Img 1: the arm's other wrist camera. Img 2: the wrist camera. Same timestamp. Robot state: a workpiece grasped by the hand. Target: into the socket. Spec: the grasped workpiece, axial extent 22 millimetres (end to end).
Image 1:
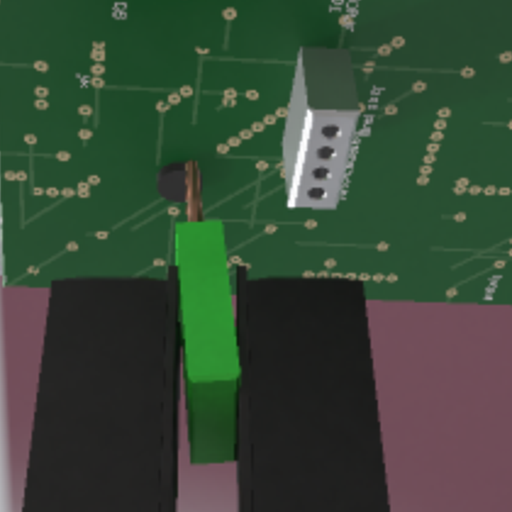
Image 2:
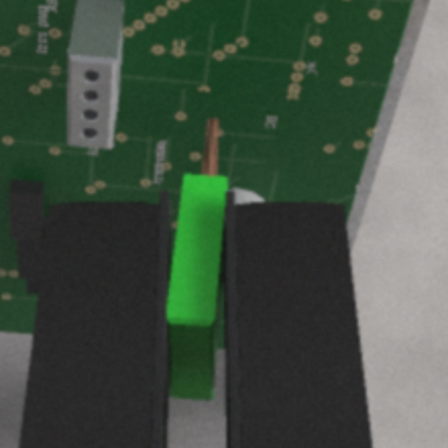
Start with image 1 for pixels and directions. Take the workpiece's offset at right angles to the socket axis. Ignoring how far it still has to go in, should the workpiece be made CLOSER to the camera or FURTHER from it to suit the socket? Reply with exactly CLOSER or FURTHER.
FURTHER
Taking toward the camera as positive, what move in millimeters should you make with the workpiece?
-1.8 mm
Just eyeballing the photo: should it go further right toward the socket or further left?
It should go further right.
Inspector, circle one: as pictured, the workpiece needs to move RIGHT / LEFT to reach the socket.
Right
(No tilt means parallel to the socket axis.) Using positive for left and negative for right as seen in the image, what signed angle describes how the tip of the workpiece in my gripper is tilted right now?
3°
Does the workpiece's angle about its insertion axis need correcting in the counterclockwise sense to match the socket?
No.
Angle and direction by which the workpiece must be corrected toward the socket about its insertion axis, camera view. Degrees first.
5° clockwise
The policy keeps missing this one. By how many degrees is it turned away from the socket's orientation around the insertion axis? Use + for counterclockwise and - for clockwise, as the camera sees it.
5°
